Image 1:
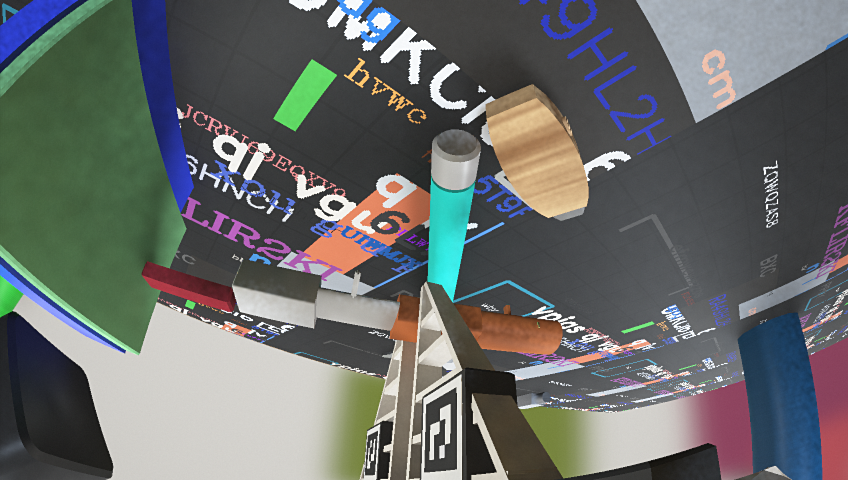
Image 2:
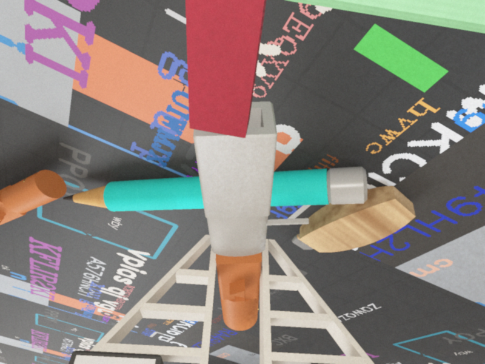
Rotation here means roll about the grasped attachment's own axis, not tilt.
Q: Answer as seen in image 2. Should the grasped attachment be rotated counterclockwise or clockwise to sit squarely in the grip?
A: Clockwise
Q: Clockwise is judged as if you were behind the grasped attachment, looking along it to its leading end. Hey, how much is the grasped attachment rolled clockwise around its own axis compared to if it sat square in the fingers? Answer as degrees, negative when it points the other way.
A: 4
